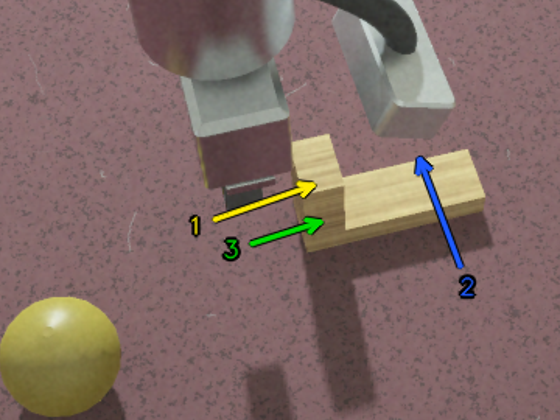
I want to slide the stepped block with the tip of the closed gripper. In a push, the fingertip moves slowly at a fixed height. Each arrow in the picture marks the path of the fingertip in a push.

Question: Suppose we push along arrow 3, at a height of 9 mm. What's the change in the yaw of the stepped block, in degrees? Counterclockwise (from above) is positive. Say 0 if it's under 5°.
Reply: 0
